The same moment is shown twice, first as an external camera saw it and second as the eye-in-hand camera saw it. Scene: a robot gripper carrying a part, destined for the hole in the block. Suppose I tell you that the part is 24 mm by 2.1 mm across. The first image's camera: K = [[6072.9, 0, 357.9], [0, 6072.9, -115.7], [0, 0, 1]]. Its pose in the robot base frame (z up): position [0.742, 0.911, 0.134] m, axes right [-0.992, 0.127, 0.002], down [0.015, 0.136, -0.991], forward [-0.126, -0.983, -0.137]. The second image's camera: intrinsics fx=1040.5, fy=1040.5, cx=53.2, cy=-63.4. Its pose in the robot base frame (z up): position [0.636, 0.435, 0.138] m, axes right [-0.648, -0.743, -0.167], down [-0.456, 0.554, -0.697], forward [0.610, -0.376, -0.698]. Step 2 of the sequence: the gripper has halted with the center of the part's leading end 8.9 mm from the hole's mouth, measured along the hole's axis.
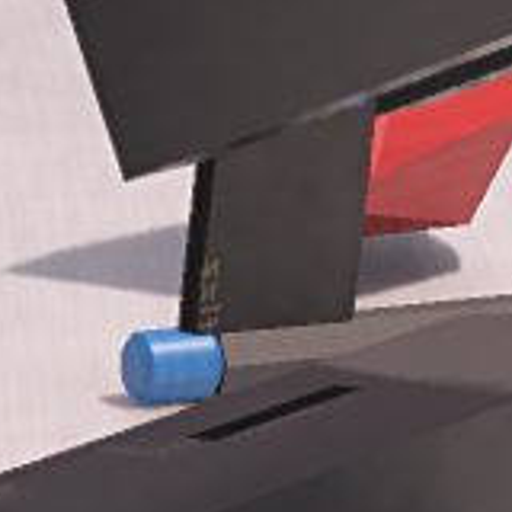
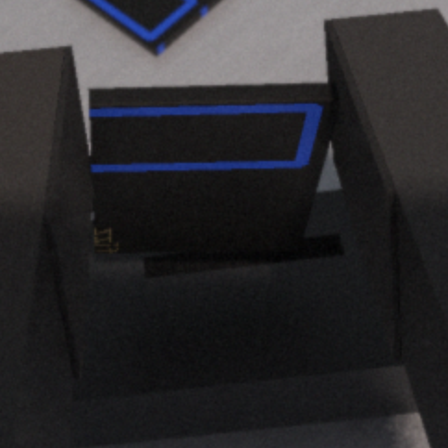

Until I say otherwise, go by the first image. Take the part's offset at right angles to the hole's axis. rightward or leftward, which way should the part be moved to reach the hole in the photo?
rightward

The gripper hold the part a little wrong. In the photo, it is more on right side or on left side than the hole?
Left side

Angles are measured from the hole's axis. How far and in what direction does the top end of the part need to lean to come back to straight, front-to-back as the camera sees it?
4° toward the camera

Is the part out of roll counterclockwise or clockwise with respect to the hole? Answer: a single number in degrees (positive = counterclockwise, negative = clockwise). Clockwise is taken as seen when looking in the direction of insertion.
-3

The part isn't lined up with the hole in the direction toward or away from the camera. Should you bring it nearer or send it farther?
Farther

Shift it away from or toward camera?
Away

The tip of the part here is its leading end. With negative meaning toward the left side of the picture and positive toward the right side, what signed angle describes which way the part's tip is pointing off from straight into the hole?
-6°

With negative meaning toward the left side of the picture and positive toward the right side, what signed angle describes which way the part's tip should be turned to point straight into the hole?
+6°
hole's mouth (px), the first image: (276, 412)
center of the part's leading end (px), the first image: (266, 327)
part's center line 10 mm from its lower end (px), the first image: (278, 213)
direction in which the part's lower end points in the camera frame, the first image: [-0.11, 0.99, 0.06]
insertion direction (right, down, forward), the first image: [0.00, 0.99, 0.14]
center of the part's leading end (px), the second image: (196, 244)
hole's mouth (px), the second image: (242, 256)
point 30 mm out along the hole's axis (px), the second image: (230, 118)
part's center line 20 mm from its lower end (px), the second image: (206, 157)
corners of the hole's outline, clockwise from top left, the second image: (142, 257), (339, 233), (344, 254), (145, 278)
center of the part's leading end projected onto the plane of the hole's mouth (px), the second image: (201, 279)
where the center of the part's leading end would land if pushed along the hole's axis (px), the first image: (266, 427)

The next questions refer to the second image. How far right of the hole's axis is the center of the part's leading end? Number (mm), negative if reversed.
-5.4

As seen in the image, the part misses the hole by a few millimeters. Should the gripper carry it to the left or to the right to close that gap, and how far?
To the right, 5.4 mm
